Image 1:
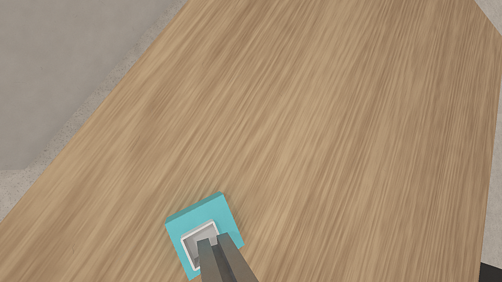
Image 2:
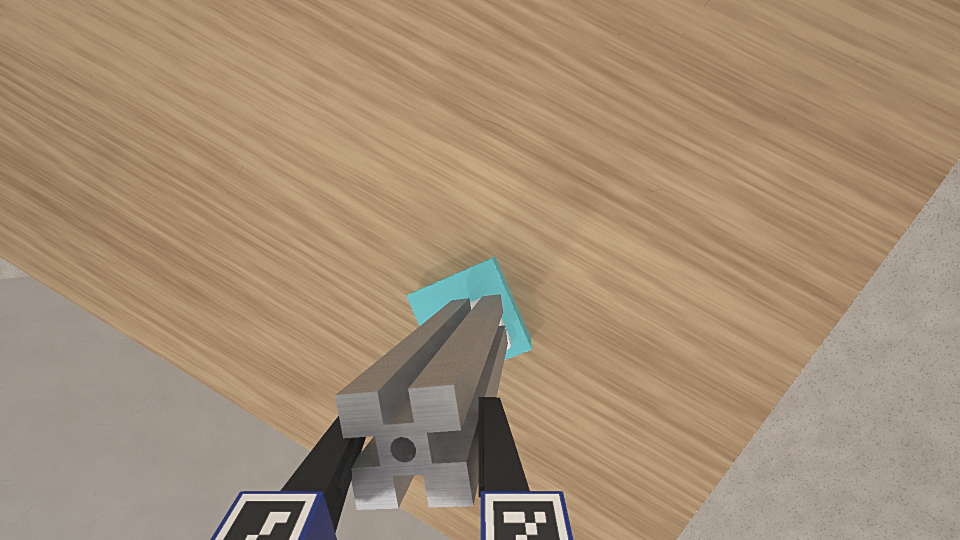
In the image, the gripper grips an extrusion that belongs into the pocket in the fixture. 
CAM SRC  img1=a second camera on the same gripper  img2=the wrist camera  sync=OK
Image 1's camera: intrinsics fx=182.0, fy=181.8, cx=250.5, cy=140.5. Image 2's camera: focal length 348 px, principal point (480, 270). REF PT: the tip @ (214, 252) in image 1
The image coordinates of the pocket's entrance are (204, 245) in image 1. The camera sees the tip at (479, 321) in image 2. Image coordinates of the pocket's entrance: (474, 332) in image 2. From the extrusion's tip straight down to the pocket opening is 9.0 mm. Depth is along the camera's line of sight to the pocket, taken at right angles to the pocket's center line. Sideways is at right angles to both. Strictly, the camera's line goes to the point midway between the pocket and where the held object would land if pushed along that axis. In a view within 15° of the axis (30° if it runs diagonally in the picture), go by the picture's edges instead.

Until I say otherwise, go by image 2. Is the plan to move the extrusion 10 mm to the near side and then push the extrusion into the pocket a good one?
No. That move goes the wrong way. Twist the extrusion 15 degrees counterclockwise, as seen from its back end. Shift the extrusion 10 mm to the far side. Then push it straight in.

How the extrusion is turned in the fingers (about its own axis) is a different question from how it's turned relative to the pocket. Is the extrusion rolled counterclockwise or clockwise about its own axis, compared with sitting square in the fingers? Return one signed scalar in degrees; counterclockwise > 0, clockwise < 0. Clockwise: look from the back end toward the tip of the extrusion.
+9
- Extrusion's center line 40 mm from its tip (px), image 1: (222, 275)
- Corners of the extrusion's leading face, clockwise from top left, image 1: (196, 241), (227, 232), (231, 262), (200, 274)
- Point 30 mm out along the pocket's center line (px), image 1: (207, 260)
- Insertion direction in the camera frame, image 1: [-0.34, 0.11, 0.93]
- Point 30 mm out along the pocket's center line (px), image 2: (467, 347)
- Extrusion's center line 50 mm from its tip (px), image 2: (463, 348)
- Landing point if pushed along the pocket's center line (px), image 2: (481, 318)
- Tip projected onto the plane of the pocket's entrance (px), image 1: (213, 248)
